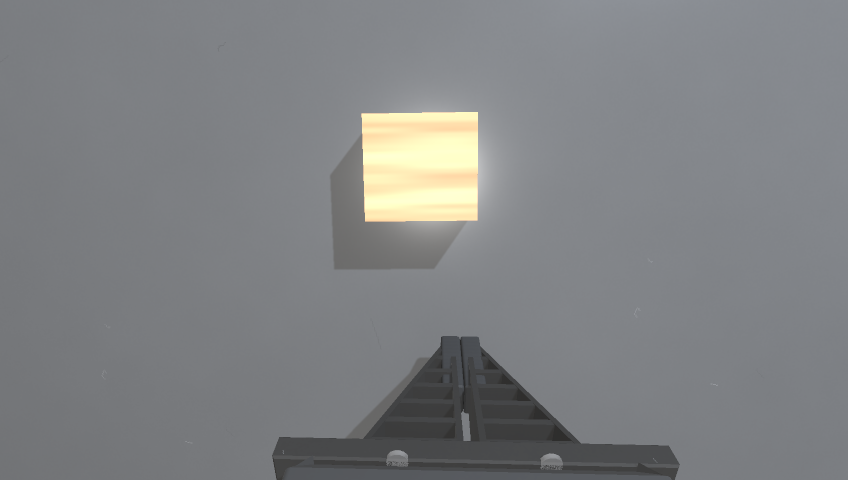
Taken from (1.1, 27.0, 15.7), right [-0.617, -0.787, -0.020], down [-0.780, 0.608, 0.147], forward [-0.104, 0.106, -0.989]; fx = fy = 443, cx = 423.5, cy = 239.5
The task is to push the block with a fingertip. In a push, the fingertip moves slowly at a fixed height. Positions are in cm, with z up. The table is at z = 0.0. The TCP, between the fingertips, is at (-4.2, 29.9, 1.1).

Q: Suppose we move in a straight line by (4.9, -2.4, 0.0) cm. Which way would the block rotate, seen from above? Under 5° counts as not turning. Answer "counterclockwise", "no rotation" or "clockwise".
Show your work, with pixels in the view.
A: The push goes from (459, 348) to (426, 192).
In the view, it goes mostly up.
The center of mass is at (421, 168).
The push's line passes through the center of mass.
Pushing up, through the center of mass, slides it with almost no turn.
Answer: no rotation

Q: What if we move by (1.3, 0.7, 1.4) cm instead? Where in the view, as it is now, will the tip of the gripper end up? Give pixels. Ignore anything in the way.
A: (420, 348)
